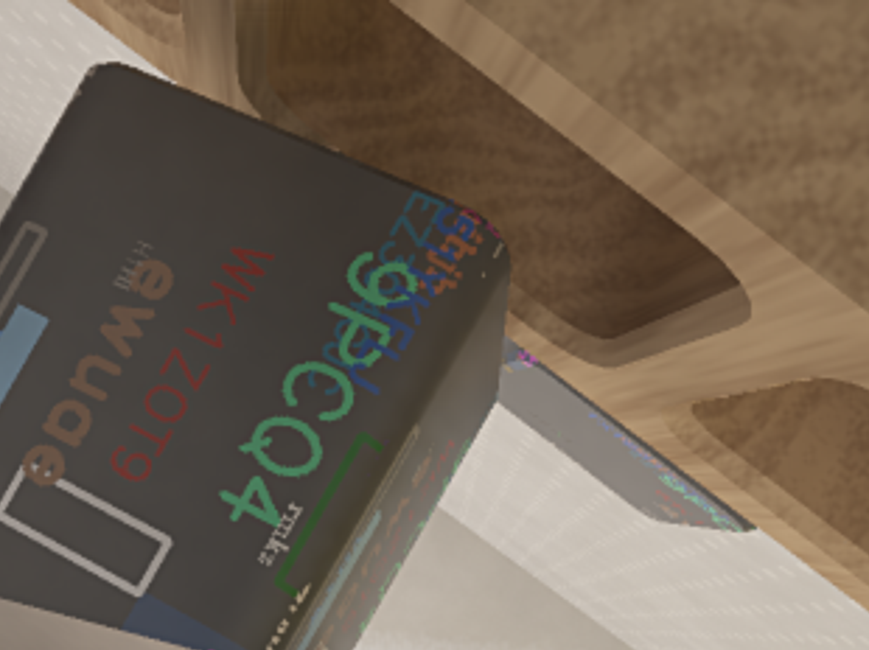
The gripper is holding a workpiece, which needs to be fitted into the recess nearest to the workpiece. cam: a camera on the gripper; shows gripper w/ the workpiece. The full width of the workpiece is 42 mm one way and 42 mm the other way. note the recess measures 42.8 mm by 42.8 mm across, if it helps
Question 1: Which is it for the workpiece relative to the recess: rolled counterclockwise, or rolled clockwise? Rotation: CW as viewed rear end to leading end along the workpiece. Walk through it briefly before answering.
Across its leading end, its midline runs from x=145, y=172 to x=499, y=329
Matched to the recess, that would run from x=138, y=144 to x=489, y=350
So it's rolled about 17° counterclockwise
=> Counterclockwise

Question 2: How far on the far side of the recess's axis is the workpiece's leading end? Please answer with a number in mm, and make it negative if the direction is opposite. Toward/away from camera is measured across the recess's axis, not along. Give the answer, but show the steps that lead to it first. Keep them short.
Leading end at x=314, y=247, recess at x=453, y=184
Gap along the axis ≈ 8.3 mm
Pushed straight in, it lands at x=366, y=175
Its miss has a component of 46.1 px away from the camera
Scale that way ≈ 3.07 px/mm
Offset = 46.1 / 3.07 = 15.0 mm
=> 15.0

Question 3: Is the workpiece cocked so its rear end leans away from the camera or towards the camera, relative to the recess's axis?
Towards

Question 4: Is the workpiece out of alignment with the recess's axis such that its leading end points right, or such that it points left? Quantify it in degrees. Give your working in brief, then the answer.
Leading end at x=314, y=247
30 mm back along its center line: x=162, y=510
If it were straight, that would be at x=136, y=494
The difference has a component of 31.8 px right
At about 9.97 px/mm, that's 31.8 / 9.97 = 3.2 mm
Its rear end leans asin(3.2 / 30) = 6° that way, so its leading end points left
=> Left, 6°

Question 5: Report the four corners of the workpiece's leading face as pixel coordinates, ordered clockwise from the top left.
x=88, y=47, x=509, y=223, x=492, y=404, x=187, y=263
